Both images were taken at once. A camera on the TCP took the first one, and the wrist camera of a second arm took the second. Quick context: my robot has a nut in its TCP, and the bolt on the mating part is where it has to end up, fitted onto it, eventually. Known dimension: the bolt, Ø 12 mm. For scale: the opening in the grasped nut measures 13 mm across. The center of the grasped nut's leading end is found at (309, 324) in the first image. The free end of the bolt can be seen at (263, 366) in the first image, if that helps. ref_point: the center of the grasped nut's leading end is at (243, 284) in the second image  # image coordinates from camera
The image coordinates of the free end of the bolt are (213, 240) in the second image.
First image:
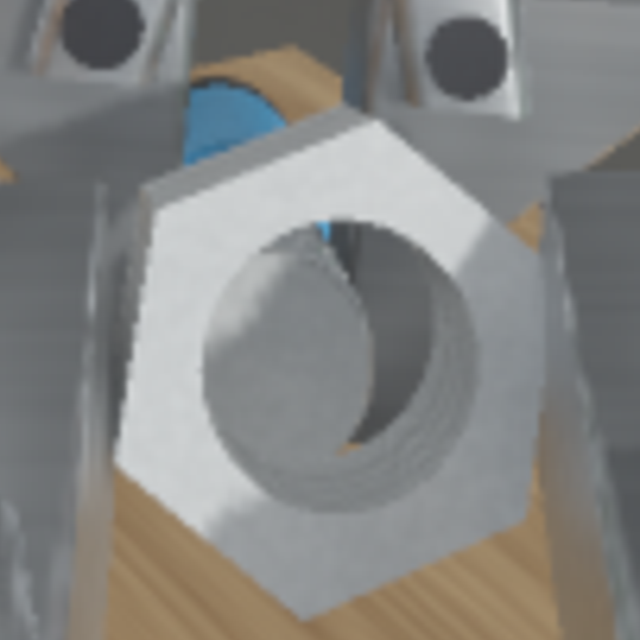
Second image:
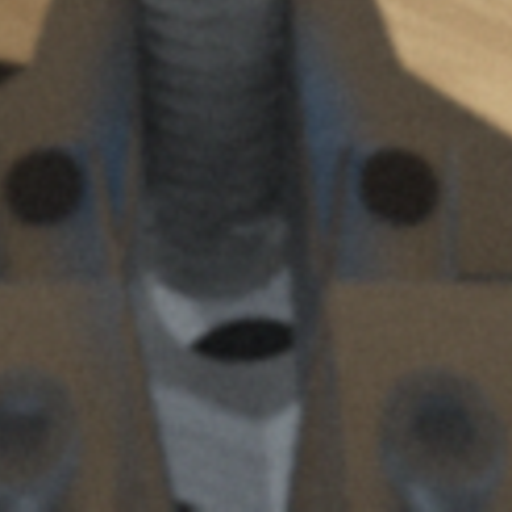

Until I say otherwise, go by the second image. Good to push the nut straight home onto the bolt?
No. Tilt the nut's back end 4.2° to the left, pivoting on its leading end. Shift the nut 2.1 mm to the left and 2.4 mm further from the camera. Then slide it straight on.
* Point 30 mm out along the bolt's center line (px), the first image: (303, 534)
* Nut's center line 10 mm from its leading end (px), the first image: (340, 364)
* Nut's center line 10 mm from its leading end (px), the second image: (253, 389)
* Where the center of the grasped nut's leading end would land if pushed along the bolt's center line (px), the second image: (243, 267)
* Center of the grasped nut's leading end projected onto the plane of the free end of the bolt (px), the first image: (307, 319)
